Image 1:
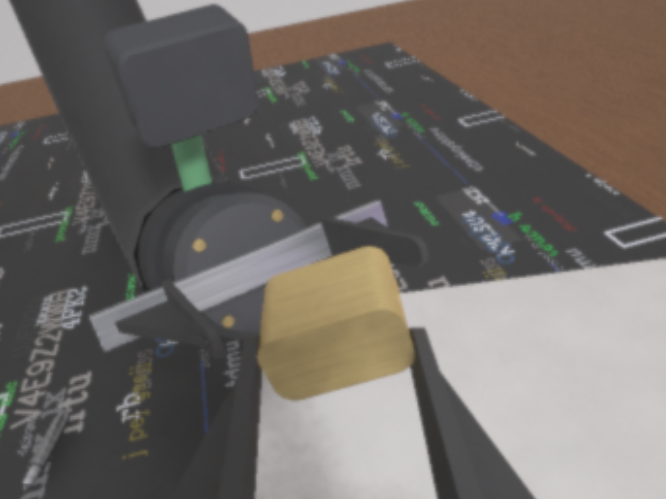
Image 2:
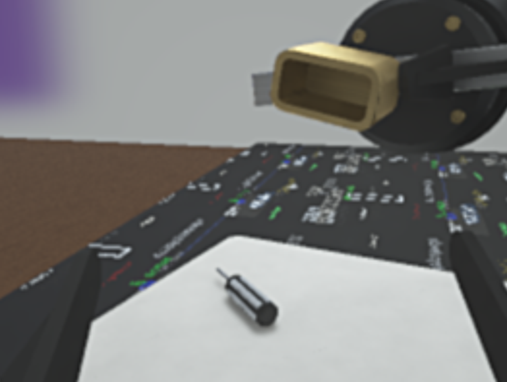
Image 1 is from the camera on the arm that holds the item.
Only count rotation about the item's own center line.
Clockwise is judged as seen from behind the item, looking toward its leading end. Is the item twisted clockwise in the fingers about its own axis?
No

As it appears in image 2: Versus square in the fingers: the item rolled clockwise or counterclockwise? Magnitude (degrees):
Clockwise, 17.7 degrees

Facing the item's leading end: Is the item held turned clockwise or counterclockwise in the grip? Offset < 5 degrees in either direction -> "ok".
Clockwise

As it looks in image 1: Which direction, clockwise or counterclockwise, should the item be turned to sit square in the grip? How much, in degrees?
Clockwise, 17.7 degrees

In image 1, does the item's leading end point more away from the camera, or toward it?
Away
